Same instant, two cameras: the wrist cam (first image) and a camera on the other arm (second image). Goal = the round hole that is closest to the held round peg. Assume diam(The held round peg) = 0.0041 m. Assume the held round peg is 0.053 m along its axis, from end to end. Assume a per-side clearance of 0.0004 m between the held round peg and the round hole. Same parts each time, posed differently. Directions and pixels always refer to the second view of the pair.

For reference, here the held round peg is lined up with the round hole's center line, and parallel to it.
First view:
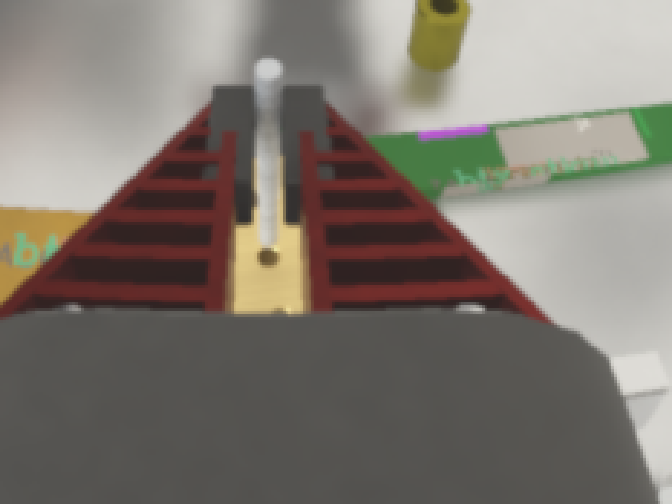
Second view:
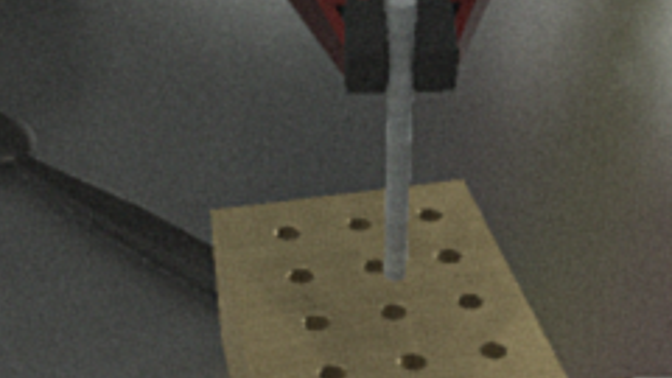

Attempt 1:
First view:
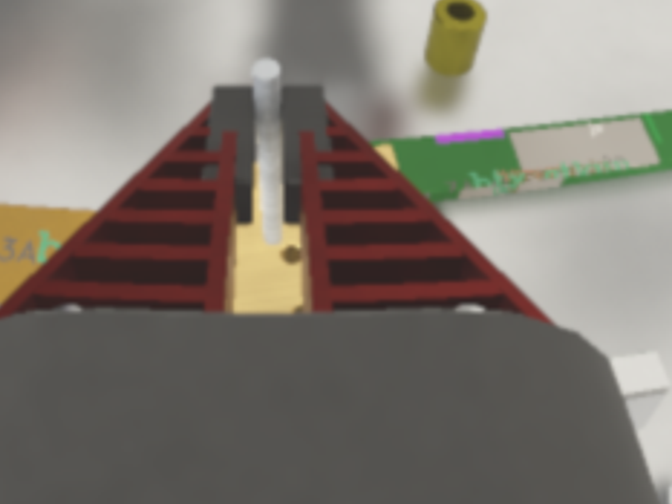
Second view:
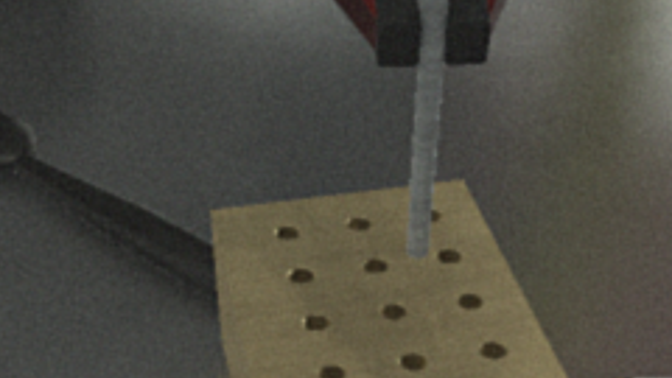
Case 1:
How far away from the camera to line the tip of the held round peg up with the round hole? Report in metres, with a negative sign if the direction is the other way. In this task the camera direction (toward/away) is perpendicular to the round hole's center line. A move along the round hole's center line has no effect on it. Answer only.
-0.003
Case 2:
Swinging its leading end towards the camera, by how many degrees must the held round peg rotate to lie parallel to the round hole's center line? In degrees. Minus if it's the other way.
-0.9
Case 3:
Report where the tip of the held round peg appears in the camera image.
[417, 252]
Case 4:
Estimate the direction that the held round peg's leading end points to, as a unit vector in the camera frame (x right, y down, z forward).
[-0.02, 0.75, 0.66]

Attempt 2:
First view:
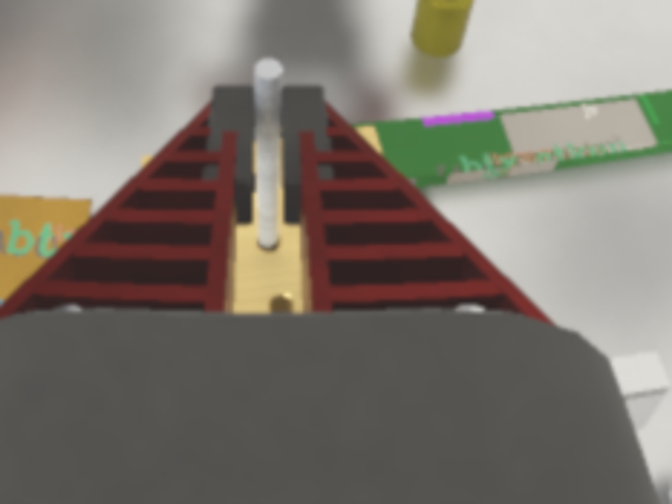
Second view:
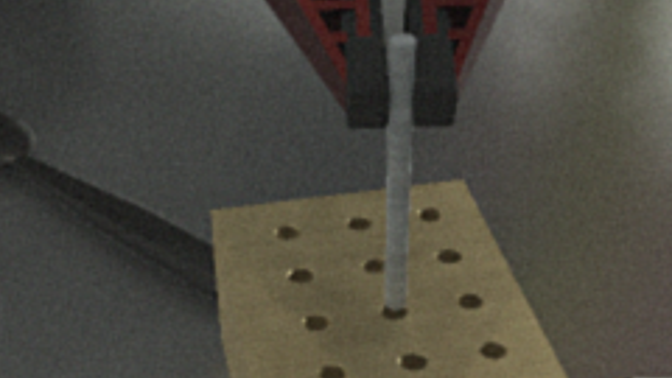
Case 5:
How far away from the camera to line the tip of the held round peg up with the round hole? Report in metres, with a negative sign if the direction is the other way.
0.000
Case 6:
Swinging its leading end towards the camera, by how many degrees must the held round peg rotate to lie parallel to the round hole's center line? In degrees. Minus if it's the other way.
0.0
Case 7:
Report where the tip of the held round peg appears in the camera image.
[395, 302]
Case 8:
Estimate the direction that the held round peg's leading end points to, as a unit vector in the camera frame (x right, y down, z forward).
[0.01, 0.74, 0.67]

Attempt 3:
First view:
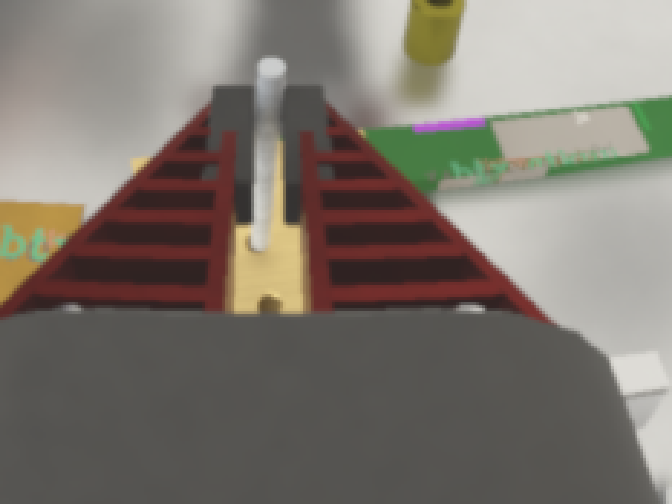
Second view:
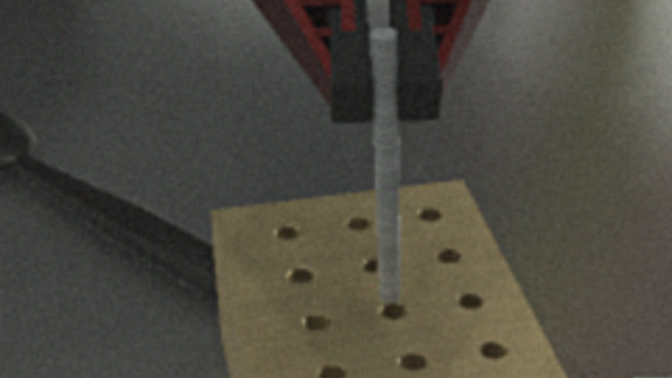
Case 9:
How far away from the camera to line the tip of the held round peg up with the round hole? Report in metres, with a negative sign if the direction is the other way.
-0.001
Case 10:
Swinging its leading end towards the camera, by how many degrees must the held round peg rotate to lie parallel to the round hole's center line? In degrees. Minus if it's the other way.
0.0
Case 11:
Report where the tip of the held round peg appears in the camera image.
[390, 295]
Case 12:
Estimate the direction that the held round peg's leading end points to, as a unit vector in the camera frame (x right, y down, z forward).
[0.05, 0.74, 0.67]

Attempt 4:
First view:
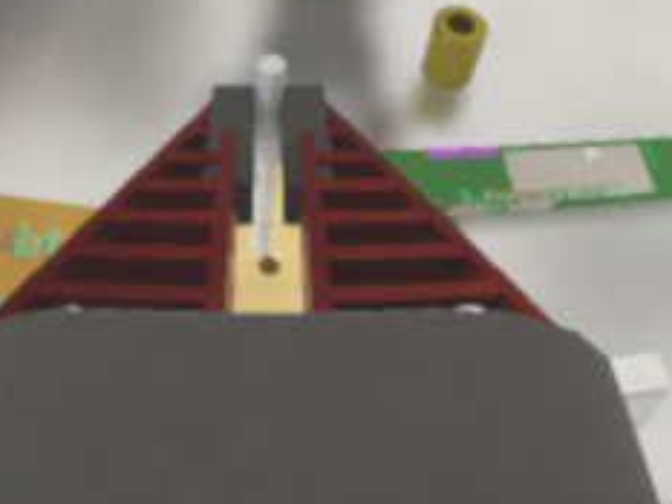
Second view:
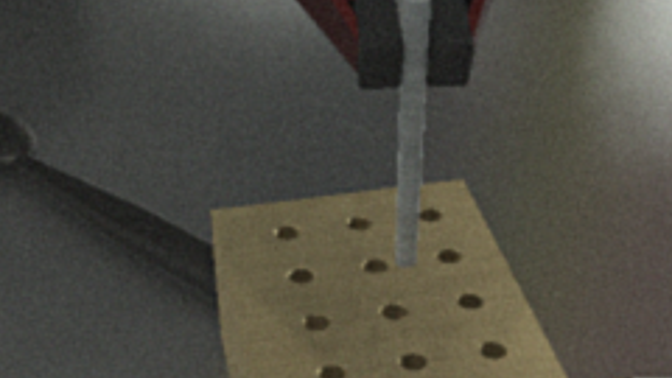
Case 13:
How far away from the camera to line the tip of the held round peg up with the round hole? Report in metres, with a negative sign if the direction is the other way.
-0.002
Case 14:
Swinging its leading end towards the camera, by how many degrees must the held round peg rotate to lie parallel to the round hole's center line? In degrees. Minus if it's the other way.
+4.0
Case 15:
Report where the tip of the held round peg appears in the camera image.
[405, 260]
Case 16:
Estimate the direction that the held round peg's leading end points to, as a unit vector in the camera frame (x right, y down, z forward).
[0.00, 0.69, 0.72]

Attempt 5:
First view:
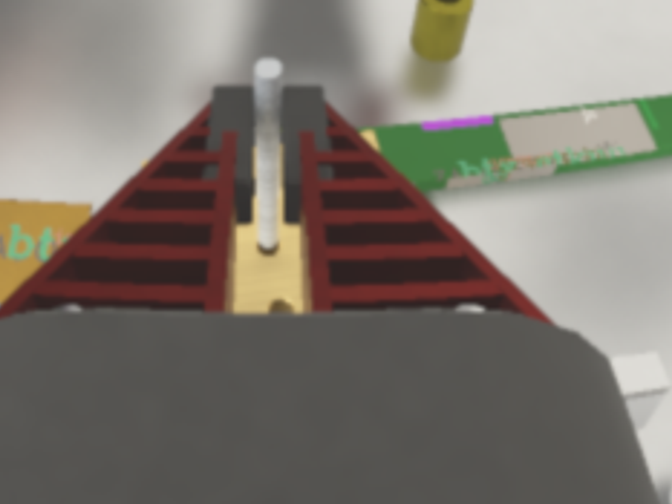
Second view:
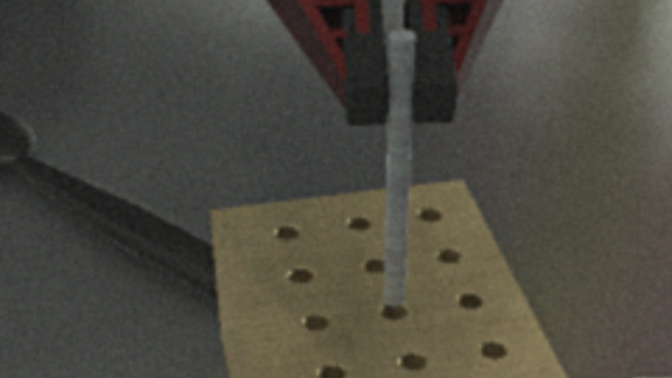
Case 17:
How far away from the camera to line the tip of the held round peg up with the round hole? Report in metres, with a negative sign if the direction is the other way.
0.000
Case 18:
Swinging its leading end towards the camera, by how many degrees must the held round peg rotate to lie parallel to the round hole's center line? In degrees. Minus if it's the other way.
0.0
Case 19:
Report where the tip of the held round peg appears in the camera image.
[394, 299]
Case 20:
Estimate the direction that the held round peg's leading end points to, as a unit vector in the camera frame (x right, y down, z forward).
[0.01, 0.74, 0.67]
